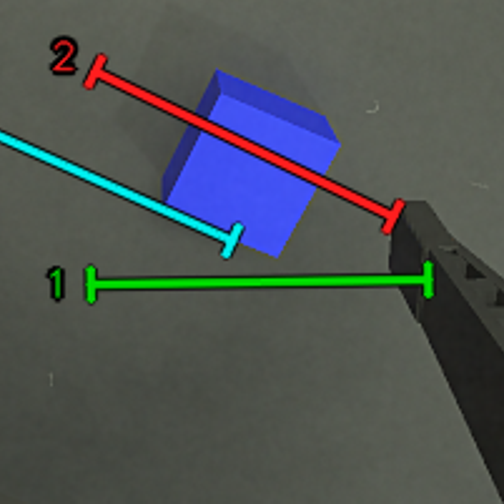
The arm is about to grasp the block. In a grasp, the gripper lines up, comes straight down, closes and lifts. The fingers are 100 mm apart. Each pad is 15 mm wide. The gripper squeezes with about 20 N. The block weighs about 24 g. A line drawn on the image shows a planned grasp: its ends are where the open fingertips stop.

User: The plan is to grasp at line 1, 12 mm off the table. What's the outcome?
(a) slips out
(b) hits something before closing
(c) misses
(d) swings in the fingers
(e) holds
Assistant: c
